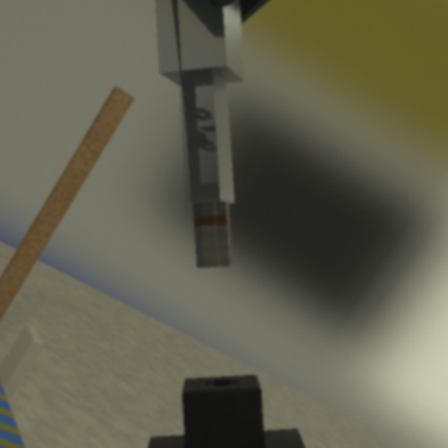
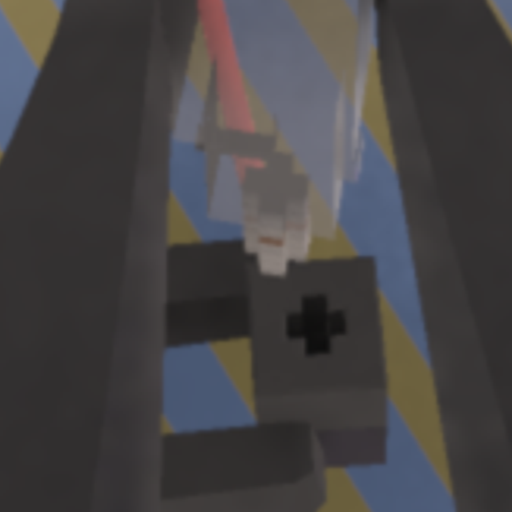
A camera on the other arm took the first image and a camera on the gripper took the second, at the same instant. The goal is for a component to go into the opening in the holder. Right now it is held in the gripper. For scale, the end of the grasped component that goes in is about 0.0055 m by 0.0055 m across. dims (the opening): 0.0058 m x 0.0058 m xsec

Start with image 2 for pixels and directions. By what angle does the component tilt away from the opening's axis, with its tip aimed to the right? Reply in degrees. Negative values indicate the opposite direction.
-1

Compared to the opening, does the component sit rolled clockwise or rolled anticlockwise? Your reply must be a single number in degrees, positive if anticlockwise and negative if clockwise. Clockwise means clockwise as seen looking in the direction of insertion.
-13

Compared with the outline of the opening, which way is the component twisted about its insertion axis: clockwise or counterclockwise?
It's twisted clockwise.

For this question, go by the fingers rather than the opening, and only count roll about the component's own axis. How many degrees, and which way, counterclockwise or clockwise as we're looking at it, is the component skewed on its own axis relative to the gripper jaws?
13 degrees clockwise

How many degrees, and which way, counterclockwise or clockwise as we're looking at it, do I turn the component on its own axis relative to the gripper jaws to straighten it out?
13 degrees counterclockwise
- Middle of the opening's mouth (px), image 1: (221, 382)
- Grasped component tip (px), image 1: (214, 267)
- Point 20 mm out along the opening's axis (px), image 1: (214, 265)
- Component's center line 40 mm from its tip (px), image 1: (200, 18)
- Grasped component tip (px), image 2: (277, 245)
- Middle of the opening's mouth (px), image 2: (315, 323)
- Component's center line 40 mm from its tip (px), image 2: (272, 32)
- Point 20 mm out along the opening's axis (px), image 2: (311, 242)
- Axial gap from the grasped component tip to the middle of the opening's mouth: 20 mm
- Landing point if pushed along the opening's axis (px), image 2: (283, 325)
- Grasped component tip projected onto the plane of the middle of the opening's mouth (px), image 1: (221, 386)
